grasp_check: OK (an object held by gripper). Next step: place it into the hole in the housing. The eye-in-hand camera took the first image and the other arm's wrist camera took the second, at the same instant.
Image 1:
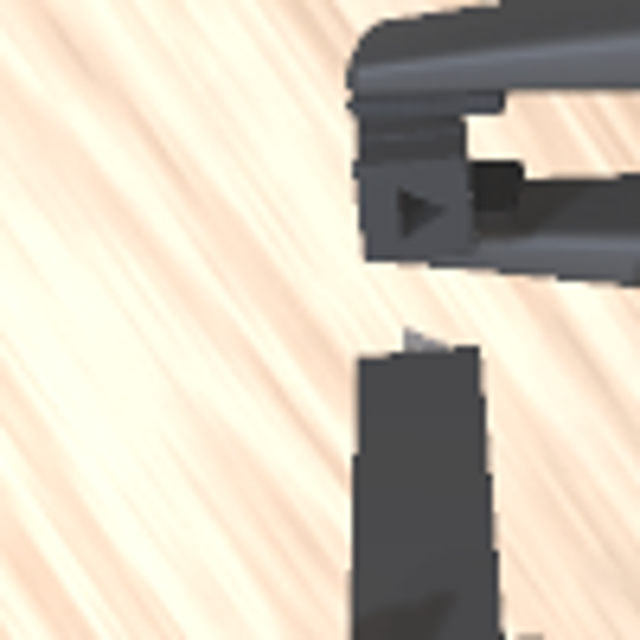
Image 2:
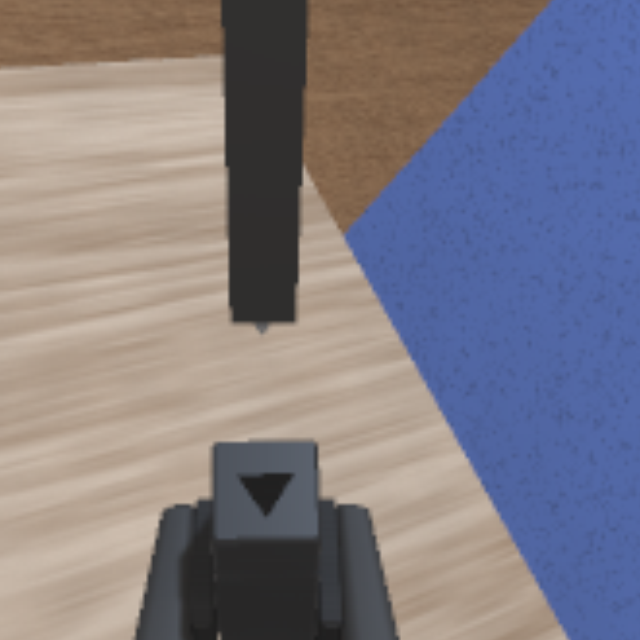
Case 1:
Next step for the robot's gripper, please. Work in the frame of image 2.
It's lined up and straight, so guide it straight in.
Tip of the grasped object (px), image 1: (420, 347)
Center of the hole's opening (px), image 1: (415, 212)
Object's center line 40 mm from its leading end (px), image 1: (427, 605)
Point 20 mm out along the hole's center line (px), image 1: (417, 304)
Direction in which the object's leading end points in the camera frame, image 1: [0.00, -0.50, 0.87]
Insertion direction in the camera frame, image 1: [0.00, -0.50, 0.86]
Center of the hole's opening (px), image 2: (265, 488)
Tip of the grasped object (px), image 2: (261, 310)
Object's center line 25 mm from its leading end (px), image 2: (262, 68)
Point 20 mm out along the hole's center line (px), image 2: (265, 368)
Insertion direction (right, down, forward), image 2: [0.01, 0.59, 0.81]
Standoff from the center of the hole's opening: 27.9 mm
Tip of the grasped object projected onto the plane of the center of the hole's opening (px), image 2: (262, 489)
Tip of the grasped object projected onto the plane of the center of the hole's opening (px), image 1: (416, 215)
